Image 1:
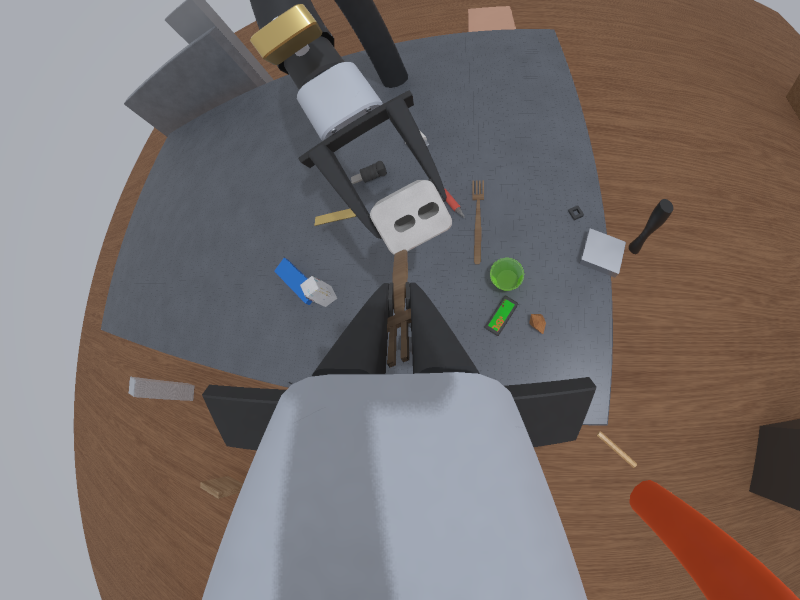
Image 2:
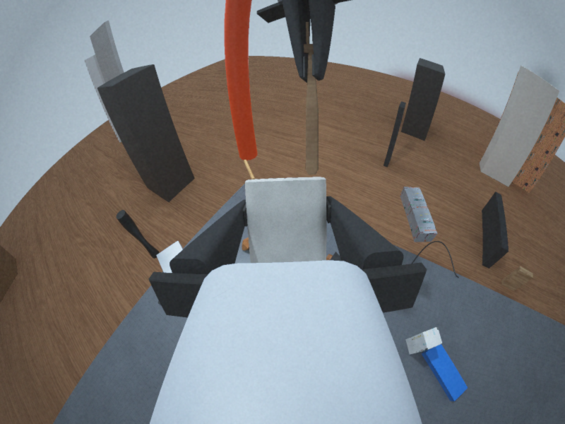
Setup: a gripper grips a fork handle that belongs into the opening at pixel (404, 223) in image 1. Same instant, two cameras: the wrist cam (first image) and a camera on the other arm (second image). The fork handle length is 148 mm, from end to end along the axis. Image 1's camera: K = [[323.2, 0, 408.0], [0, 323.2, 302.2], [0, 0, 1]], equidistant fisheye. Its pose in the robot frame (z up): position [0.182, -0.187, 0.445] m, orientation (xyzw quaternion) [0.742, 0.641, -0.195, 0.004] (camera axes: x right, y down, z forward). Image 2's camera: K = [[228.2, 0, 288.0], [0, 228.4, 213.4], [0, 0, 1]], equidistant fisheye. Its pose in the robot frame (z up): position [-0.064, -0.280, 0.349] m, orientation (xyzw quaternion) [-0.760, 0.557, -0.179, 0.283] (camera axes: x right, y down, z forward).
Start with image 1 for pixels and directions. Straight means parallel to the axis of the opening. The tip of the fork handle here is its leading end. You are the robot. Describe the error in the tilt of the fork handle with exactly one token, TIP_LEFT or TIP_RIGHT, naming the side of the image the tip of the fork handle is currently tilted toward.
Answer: TIP_RIGHT
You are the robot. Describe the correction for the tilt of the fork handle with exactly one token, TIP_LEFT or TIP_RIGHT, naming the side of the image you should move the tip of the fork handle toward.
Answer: TIP_LEFT
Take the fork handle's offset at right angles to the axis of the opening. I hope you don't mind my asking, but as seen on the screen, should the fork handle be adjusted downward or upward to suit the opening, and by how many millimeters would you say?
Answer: Upward, 22.2 mm
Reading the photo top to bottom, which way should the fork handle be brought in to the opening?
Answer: Toward the top
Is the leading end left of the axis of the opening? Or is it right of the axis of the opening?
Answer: Left
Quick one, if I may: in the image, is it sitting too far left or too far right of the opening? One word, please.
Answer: left
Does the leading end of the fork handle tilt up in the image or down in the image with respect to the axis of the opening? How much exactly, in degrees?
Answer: 2° up
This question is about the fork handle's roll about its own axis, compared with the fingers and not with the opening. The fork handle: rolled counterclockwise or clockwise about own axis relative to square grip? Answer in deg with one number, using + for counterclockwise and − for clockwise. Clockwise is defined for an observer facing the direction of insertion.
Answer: 24
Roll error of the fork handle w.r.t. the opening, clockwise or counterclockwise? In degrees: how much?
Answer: 3° clockwise
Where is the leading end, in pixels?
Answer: [400, 252]
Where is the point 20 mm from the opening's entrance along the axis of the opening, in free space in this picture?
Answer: [405, 227]
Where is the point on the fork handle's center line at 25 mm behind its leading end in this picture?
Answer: [400, 261]
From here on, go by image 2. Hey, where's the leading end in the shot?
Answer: [311, 174]
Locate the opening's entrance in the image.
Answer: [295, 177]
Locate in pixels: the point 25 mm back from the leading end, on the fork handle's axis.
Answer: [312, 143]
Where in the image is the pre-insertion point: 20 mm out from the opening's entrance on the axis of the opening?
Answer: [294, 150]
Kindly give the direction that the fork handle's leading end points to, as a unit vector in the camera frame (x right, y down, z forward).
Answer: [-0.01, 0.99, 0.15]
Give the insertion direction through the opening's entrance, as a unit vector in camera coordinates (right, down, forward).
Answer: [0.03, 0.99, 0.17]
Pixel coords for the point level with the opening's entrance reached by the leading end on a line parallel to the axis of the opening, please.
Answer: [312, 177]
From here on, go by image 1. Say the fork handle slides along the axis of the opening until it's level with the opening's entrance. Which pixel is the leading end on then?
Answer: [400, 251]
